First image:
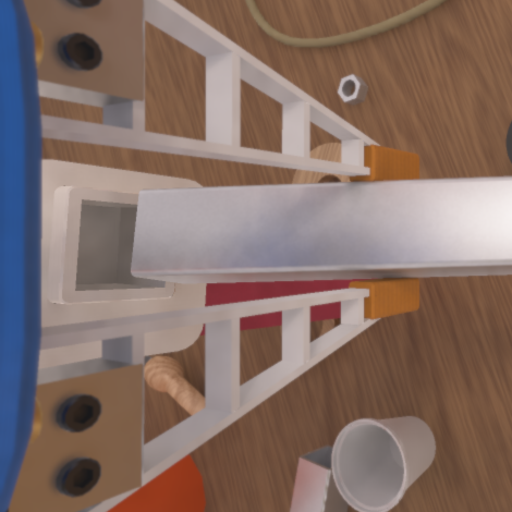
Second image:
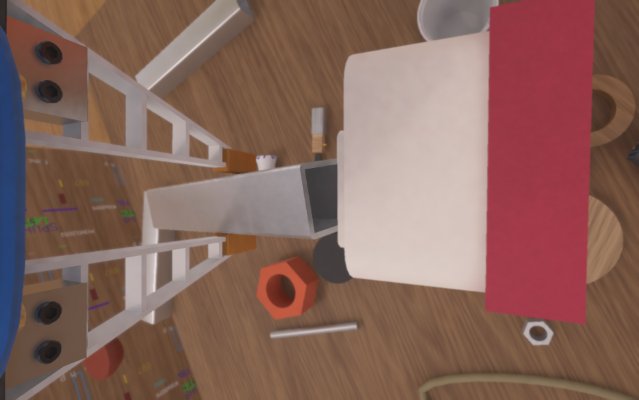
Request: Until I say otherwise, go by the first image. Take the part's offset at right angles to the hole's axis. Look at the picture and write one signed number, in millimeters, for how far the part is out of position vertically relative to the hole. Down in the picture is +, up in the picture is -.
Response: -2.1 mm
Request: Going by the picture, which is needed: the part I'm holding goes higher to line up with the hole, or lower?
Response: lower
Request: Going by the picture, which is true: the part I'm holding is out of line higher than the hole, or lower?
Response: higher
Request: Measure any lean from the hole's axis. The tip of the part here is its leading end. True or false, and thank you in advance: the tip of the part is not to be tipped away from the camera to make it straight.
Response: False
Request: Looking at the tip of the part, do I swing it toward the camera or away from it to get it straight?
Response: Away
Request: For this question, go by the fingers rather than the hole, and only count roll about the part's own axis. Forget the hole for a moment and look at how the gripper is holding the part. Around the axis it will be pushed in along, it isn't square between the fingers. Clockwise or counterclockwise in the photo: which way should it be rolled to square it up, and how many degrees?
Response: counterclockwise, 10 degrees
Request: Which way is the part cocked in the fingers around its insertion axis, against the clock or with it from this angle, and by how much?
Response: With the clock, 10°
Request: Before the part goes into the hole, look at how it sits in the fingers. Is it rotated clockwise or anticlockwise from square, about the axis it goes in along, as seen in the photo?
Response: It's rotated clockwise from square.
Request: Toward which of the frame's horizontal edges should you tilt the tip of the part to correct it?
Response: Toward the top edge
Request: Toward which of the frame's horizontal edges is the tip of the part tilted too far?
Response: Toward the bottom edge
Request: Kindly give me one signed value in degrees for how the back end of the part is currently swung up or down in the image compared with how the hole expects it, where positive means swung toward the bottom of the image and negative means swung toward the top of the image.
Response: -4°
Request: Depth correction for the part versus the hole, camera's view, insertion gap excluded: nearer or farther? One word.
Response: nearer
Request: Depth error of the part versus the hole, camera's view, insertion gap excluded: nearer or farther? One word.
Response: farther
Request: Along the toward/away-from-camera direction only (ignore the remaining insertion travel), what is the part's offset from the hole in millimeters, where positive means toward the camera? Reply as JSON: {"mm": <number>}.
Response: {"mm": -3.7}
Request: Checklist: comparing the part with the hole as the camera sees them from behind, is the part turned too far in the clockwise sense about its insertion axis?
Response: Yes
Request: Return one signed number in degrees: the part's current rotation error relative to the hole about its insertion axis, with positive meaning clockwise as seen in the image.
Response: 7
